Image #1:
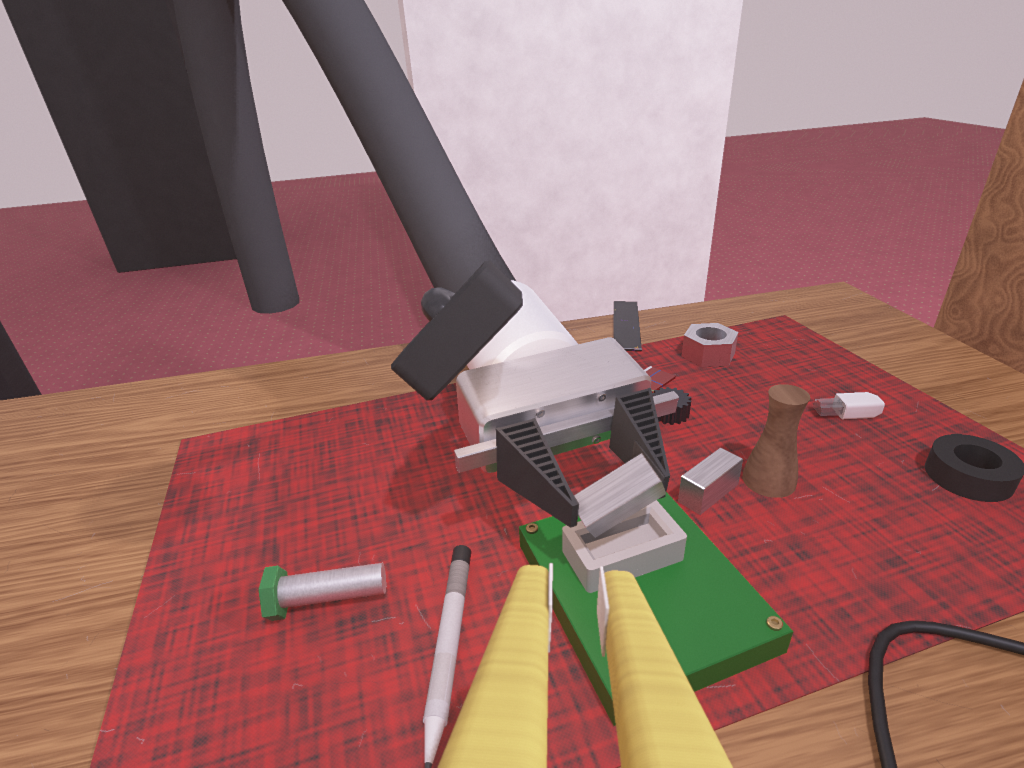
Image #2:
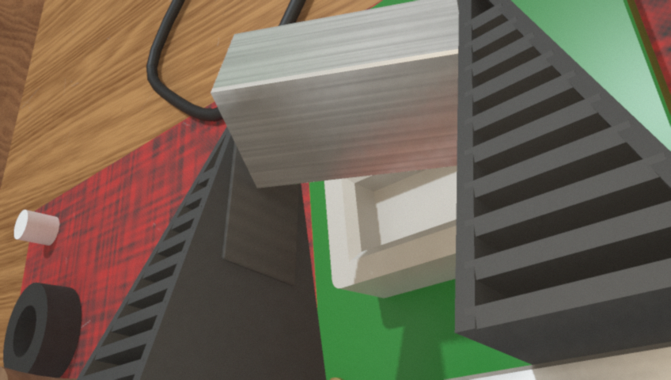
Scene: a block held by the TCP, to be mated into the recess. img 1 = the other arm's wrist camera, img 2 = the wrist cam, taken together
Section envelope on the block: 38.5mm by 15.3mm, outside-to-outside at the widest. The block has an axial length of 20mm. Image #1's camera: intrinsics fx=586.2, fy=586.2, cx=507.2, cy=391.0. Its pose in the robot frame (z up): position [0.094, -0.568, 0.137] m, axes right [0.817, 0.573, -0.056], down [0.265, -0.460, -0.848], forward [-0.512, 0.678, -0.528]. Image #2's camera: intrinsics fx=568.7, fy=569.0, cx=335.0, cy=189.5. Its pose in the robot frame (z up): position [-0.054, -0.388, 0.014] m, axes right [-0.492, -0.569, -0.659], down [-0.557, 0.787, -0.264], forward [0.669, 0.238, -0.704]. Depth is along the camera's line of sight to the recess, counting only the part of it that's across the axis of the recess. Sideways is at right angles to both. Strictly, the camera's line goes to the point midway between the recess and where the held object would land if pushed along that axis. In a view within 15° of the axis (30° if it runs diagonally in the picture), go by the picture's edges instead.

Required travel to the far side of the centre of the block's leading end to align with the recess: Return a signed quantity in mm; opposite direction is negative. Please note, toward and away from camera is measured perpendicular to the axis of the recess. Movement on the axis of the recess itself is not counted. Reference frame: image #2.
1

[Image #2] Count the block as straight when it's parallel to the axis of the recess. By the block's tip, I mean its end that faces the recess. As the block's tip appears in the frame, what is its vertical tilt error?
Tip tilted down

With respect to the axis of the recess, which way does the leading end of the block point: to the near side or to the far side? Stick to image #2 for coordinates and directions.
Far side

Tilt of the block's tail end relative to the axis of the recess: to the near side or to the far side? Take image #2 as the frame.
Near side

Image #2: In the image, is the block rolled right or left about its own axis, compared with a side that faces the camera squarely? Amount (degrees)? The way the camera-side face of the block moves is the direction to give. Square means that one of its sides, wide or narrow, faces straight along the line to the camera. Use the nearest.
12° left

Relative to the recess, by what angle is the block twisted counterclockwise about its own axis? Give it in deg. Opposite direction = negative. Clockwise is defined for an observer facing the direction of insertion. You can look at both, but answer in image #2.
0

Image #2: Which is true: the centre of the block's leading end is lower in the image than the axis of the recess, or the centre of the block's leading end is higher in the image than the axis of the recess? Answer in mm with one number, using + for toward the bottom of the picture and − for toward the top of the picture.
-2

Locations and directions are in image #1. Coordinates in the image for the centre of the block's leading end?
(621, 502)

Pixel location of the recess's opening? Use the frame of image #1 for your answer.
(623, 532)

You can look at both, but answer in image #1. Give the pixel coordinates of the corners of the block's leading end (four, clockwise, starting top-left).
(579, 510), (647, 467), (666, 494), (595, 538)

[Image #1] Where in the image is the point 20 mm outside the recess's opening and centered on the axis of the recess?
(625, 501)

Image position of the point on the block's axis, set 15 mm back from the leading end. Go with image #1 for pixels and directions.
(616, 493)

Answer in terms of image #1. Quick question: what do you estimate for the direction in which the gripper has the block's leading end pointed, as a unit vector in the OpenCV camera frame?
[0.33, 0.43, 0.84]

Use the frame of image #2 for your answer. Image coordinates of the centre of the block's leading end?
(373, 145)

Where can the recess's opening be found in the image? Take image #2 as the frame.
(428, 183)

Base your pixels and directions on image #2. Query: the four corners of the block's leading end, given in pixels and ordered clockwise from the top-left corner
(273, 130), (487, 100), (496, 163), (257, 189)

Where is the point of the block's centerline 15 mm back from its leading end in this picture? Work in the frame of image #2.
(353, 70)

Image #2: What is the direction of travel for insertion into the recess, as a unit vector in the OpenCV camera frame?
[0.66, 0.26, 0.70]

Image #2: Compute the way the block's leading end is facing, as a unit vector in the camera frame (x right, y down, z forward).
[0.24, 0.69, 0.68]

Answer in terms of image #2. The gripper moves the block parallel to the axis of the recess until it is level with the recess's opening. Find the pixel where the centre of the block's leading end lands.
(438, 178)

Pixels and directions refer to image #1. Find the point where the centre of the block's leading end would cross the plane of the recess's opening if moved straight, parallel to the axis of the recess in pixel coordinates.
(619, 533)
